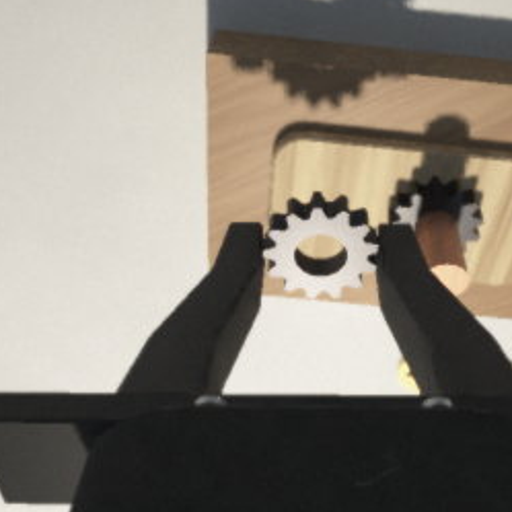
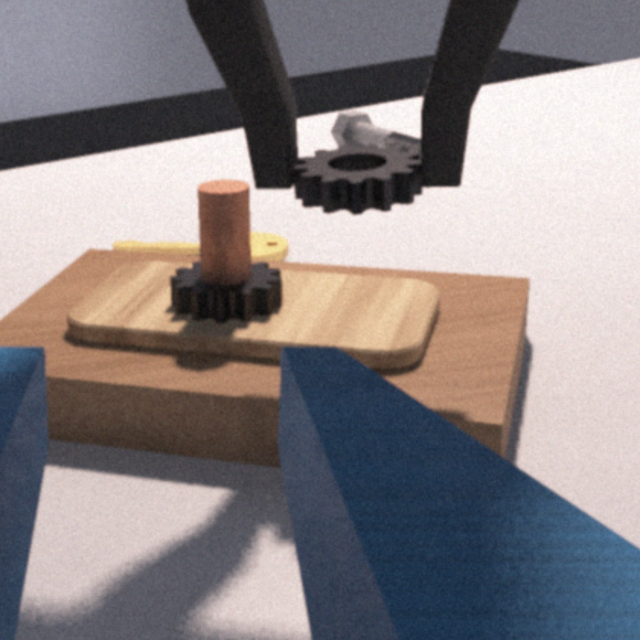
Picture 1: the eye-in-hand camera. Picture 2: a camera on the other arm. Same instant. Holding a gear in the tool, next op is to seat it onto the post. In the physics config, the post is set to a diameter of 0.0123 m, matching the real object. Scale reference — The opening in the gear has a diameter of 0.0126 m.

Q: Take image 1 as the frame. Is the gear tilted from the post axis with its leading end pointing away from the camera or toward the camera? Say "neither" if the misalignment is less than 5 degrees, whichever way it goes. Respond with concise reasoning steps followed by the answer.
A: If it were straight, the gear would be seen about 40° from end-on
It's seen about 37° from end-on
Its tail end leans 40 - 37 = 3° toward the camera, so its leading end points away from the camera
So: neither

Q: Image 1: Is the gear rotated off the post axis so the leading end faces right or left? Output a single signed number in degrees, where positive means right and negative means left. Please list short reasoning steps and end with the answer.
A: Leading end at (320, 238)
10 mm back along its center line: (320, 264)
If it were straight, that would be at (319, 266)
The difference has a component of 1.8 px right
At about 4.31 px/mm, that's 1.8 / 4.31 = 0.4 mm
Its tail end leans asin(0.4 / 10) = 2° that way, so its leading end points left
So: -2

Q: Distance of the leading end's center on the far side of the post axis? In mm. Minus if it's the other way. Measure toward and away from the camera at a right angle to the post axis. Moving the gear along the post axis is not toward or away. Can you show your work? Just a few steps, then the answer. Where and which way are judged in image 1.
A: Image 1: leading end at (320, 238), post at (445, 281)
Image 2: leading end at (358, 193), post at (223, 186)
Let g be the gap along the axis, d the offset away from image 1's camera, and s the offset to the right in image 1
s ≈ -30.4 mm
In image 1 it looks -15.0 mm out along the axis: 0.7 g + 0.7 d + 0.09 s = -15.0
In image 2 it looks -2.6 mm out along the axis: 0.96 g + 0.26 d + 0.02 s = -2.6
Solving: g = 3.7 mm, d = -21.2 mm
So: -21.2
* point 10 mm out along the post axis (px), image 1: (450, 309)
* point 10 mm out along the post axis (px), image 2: (222, 144)
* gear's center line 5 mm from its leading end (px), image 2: (357, 171)
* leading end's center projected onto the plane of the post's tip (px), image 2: (358, 209)
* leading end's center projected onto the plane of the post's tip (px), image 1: (320, 228)
